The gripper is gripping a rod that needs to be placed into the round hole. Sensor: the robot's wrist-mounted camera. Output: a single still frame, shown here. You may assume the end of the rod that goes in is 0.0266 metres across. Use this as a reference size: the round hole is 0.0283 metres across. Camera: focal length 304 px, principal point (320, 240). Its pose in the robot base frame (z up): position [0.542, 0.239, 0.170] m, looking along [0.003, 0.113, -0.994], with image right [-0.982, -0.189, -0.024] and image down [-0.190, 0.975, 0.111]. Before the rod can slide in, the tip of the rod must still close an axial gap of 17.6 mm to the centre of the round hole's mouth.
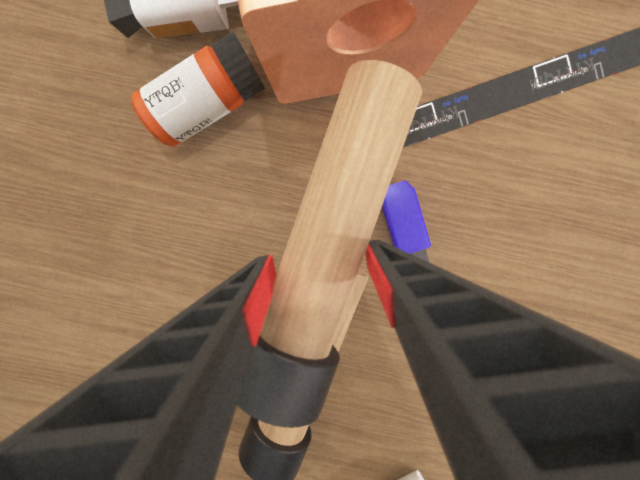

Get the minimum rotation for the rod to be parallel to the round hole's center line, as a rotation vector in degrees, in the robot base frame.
[-5, -2, 29]

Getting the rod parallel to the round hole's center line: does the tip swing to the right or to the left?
left

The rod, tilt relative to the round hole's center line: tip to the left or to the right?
right

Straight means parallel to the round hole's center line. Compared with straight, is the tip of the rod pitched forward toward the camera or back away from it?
The tip is pitched back away from the camera.

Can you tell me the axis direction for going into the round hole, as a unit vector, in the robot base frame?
[0.35, -0.93, 0.00]

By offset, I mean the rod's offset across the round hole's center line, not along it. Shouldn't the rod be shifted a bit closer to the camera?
Yes

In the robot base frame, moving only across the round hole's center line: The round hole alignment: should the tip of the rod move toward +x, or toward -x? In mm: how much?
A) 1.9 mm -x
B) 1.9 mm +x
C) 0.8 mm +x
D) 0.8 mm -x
B

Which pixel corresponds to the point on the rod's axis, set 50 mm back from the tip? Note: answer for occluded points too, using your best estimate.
(335, 221)

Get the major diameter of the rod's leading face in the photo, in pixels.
77 px

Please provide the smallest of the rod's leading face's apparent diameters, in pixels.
40 px

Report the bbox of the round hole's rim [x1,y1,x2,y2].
[329, 1, 413, 53]

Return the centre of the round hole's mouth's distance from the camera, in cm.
12.5 cm

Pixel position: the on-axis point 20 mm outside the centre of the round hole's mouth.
(379, 91)

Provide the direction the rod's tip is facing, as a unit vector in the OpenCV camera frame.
[0.33, -0.94, -0.03]

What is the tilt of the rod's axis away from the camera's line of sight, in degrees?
63 degrees

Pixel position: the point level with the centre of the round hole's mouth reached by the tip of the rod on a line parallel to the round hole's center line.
(375, 31)

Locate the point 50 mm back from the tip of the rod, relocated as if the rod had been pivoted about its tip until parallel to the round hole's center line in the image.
(404, 227)

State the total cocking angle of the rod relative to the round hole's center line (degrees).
30 degrees
